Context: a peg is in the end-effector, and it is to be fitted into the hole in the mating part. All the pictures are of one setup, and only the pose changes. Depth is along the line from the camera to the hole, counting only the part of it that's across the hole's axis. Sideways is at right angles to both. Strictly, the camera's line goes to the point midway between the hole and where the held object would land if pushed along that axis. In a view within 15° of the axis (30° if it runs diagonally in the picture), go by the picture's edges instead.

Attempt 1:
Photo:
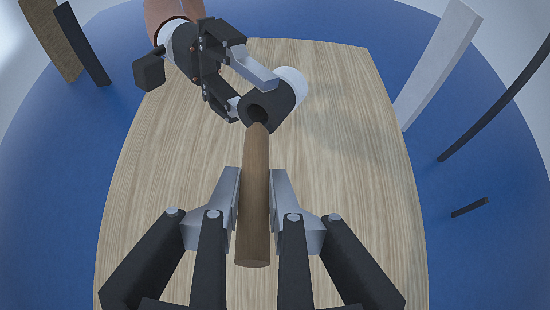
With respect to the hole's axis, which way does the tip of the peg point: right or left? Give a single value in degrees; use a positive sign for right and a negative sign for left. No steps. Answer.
-24

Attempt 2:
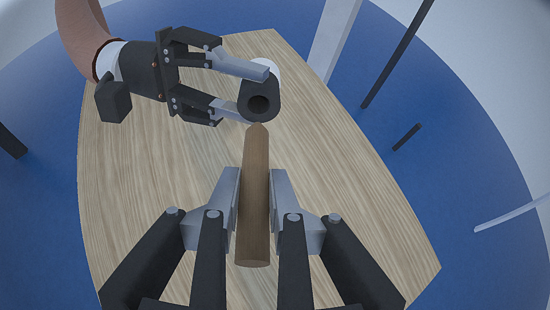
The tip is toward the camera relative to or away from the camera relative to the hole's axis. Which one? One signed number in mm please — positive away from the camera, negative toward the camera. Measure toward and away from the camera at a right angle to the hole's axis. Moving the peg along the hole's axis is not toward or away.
0.0
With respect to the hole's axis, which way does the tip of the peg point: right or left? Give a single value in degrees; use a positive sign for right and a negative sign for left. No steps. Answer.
0
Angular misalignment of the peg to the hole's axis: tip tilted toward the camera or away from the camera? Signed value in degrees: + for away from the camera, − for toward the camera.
0

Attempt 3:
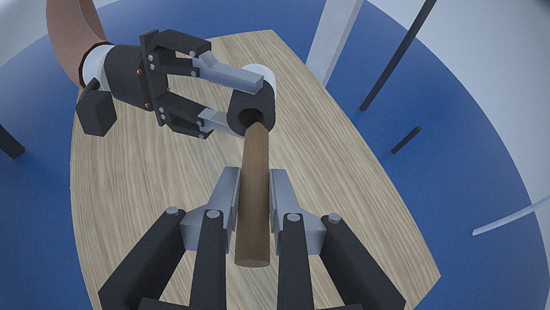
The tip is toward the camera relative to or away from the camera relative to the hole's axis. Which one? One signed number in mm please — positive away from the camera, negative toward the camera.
2.4
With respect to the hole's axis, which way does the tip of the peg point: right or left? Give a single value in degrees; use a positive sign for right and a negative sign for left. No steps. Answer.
0
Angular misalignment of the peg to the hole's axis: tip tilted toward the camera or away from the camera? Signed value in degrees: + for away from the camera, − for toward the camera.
0

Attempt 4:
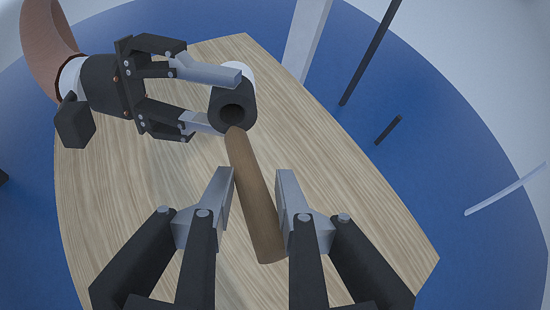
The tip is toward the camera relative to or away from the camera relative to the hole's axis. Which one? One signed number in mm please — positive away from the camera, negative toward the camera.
9.6
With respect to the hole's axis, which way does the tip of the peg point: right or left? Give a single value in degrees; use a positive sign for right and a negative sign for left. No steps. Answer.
-10
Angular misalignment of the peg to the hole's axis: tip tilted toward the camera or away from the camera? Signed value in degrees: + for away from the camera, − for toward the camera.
3

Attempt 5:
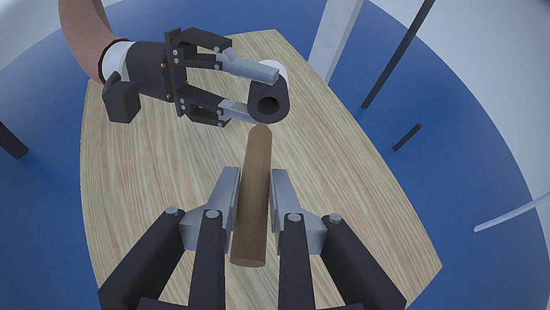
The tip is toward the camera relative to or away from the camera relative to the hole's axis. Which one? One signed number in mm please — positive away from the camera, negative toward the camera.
-2.3
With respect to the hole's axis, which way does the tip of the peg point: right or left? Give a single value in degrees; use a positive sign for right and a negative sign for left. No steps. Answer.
3
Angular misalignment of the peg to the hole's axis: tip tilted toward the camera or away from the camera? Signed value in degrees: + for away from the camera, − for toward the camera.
1

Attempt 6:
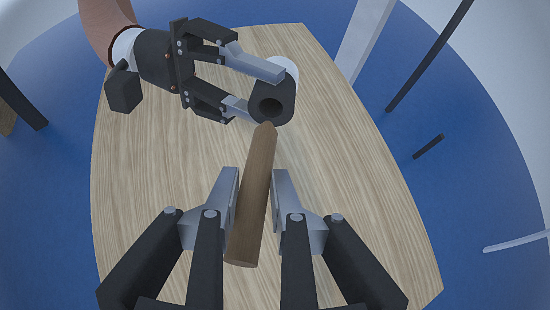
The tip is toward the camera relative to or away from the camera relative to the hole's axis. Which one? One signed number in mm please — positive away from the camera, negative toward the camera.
2.3
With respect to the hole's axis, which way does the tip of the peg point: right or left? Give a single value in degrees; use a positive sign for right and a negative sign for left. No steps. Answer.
0
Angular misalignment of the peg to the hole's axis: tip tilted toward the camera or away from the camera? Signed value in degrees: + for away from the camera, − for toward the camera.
0

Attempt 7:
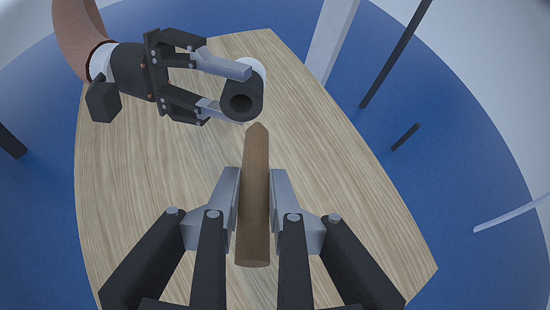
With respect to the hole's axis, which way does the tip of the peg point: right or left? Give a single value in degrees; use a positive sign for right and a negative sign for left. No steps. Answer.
0
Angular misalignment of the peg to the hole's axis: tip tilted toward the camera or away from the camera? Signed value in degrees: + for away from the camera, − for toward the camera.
0

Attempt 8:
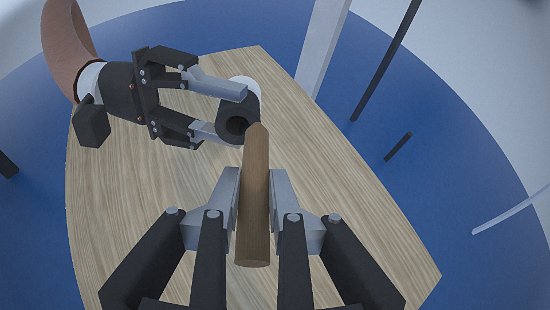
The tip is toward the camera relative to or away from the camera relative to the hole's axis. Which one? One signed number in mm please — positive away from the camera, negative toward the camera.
-6.6
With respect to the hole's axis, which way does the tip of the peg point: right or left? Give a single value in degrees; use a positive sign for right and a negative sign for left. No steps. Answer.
3
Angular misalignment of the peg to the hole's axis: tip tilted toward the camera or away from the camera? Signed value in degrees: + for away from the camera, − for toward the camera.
-5
